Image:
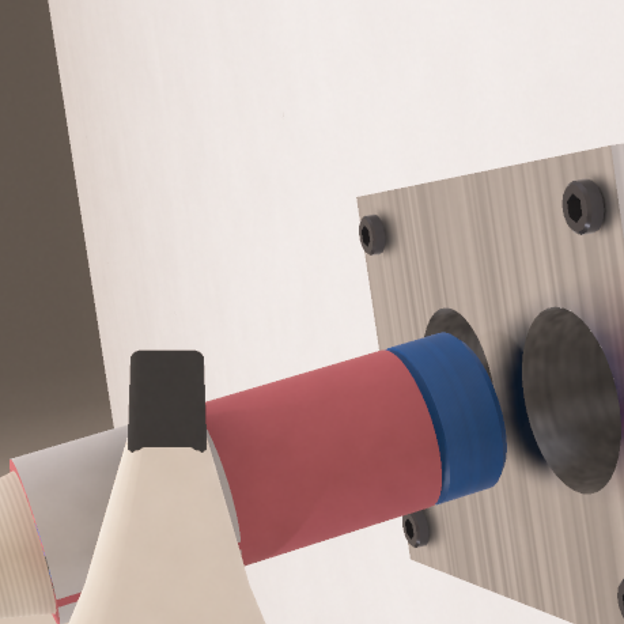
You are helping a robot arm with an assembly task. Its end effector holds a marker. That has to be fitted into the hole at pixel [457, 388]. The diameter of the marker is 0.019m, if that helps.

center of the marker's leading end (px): (471, 408)
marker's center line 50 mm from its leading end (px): (61, 533)
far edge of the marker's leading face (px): (445, 412)
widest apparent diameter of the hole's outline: 163 px
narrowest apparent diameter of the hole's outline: 68 px
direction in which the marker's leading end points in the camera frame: [0.94, -0.27, 0.20]
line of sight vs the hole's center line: 66 degrees
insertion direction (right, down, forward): [0.96, -0.17, 0.24]
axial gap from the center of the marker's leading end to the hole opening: 3.7 mm
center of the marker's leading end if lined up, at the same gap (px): (430, 393)
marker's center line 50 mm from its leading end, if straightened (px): (54, 488)
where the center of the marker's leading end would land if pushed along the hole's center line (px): (500, 402)
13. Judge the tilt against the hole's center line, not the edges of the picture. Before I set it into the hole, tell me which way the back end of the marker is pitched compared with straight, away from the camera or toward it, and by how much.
Away from the camera by 3°
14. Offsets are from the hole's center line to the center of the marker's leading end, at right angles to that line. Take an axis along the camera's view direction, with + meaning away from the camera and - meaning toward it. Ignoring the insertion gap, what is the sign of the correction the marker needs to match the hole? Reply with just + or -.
+
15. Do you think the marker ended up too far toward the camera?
Yes
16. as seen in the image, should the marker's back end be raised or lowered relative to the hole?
it should be raised.
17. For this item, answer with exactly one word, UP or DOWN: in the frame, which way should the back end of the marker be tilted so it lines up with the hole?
UP
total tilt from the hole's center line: 6 degrees
